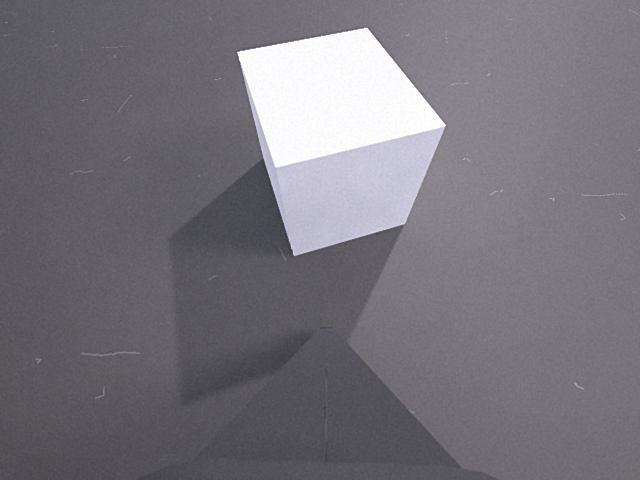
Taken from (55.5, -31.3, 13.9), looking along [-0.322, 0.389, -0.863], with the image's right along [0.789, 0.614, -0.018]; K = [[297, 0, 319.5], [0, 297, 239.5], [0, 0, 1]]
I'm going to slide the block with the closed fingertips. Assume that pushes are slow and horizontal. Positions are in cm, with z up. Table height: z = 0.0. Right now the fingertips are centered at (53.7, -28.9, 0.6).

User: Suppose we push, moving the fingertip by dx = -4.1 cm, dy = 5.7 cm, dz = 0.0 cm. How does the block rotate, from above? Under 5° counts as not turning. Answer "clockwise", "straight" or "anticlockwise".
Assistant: straight

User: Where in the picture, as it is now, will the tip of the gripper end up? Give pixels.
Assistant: (329, 202)

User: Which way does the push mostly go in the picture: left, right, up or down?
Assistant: up

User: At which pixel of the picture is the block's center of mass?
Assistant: (329, 146)
